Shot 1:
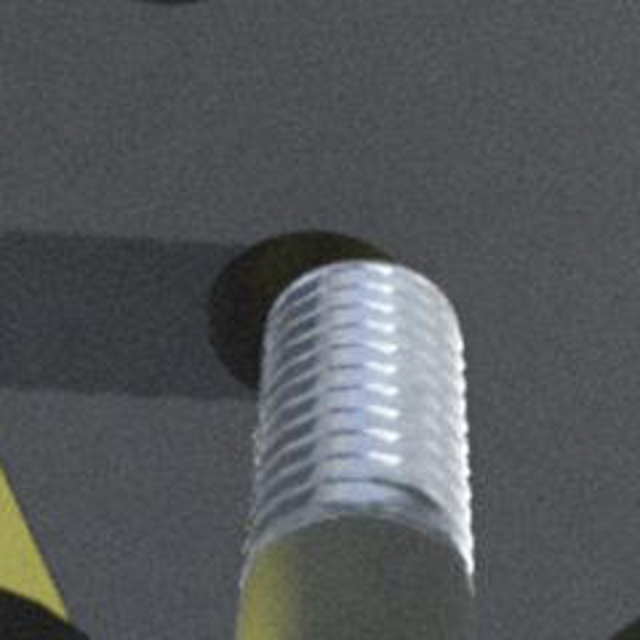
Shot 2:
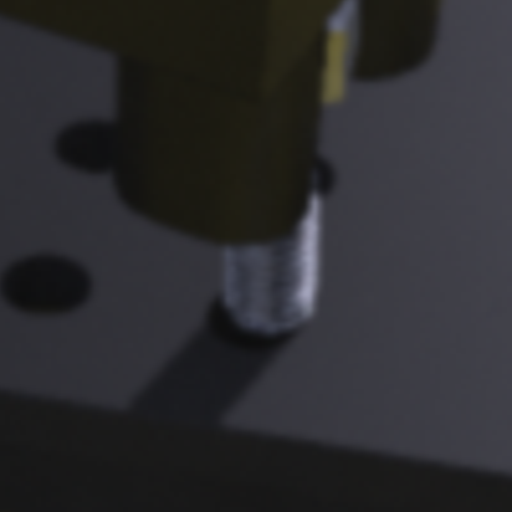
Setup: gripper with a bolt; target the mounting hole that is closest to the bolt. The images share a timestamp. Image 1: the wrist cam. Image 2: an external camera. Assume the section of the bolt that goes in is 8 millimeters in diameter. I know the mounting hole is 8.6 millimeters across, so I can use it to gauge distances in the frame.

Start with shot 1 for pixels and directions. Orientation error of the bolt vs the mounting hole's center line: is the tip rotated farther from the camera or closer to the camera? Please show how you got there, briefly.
If it were straight, the bolt would be seen about 37° from end-on
It's seen about 35° from end-on
Its back end leans 37 - 35 = 2° closer to the camera, so its tip points farther from the camera
=> farther
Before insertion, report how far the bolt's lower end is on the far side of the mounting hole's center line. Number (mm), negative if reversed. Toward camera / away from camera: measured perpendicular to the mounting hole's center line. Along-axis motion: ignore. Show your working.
Shot 1: tip at [362, 337], mounting hole at [313, 320]
Shot 2: tip at [269, 304], mounting hole at [253, 317]
Let g be the gap along the axis, d the offset away from shot 1's camera, and s the offset to the right in shot 1
s ≈ 1.9 mm
In shot 1 it looks 0.6 mm out along the axis: 0.6 g + 0.8 d - 0.02 s = 0.6
In shot 2 it looks 1.3 mm out along the axis: 0.75 g - 0.26 d + 0.61 s = 1.3
Solving: g = 0.4 mm, d = 0.5 mm
=> 0.5
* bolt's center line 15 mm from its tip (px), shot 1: [356, 597]
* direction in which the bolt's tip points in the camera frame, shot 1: [0.00, -0.44, 0.90]
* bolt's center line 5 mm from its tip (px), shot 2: [270, 261]
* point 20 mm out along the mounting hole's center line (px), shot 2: [267, 138]
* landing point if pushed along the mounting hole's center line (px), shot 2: [268, 307]
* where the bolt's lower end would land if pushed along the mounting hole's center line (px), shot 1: [362, 332]
